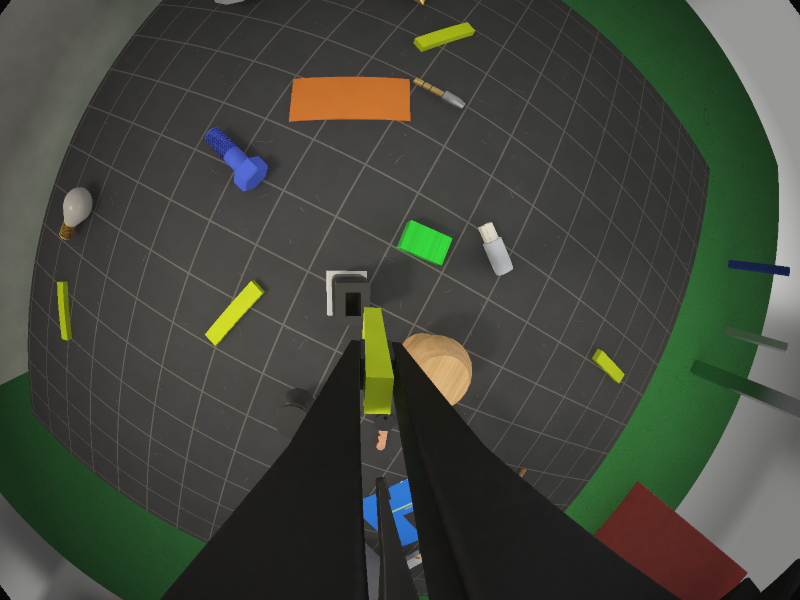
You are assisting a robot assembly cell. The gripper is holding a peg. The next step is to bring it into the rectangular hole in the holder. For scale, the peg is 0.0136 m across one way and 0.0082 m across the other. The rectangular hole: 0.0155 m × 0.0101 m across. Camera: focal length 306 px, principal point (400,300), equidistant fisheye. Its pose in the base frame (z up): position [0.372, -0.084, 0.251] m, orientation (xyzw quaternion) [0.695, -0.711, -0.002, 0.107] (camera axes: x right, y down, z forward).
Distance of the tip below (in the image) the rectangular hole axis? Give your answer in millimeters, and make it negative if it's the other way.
0.7
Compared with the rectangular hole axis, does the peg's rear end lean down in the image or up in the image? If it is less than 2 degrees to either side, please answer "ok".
Down
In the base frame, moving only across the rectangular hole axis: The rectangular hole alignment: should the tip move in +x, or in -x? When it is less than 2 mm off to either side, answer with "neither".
neither
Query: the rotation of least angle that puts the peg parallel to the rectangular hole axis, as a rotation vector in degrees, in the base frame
[7, 7, 1]
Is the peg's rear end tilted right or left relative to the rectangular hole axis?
Left
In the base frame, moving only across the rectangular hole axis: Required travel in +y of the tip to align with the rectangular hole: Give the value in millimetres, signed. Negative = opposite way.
5.4
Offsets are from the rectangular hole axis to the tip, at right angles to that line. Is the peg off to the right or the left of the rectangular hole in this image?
The right
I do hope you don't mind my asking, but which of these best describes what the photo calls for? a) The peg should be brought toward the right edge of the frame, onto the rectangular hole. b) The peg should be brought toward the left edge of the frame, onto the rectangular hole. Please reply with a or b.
b
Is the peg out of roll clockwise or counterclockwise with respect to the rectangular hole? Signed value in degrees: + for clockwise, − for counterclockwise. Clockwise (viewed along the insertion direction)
3
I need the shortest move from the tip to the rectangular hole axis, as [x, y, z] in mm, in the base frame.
[0.7, 5.4, 0.4]
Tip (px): (371,320)
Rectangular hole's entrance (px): (353,304)
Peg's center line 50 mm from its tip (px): (375,369)
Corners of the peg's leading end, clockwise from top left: (364,307), (380,308), (378,333), (362,332)
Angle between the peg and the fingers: 0 degrees
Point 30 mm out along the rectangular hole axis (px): (357,313)
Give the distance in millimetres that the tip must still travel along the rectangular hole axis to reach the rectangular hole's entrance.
Hard to tell when looking along the axis: probably 28 to 49 mm. A look from the side would help.
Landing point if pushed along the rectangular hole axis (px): (361,305)
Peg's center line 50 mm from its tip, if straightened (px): (392,351)
